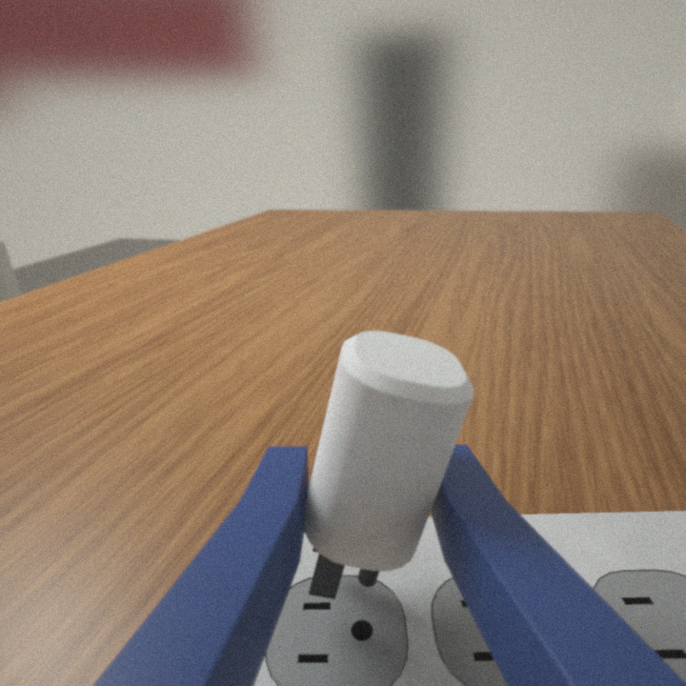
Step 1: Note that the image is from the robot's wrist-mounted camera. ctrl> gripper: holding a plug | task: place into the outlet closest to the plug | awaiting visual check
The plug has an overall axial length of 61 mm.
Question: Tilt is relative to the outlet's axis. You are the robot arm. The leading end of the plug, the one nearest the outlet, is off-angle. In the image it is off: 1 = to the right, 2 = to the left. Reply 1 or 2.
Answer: 2
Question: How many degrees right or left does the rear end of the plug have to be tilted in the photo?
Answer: 15° left.
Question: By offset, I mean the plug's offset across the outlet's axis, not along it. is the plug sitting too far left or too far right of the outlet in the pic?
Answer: too far right
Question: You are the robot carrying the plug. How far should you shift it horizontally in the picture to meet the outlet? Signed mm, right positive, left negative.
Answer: -2.5 mm
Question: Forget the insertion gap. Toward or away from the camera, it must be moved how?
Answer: Toward the camera
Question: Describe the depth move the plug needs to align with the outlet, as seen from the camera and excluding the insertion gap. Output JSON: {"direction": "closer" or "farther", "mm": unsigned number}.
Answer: {"direction": "closer", "mm": 9.8}
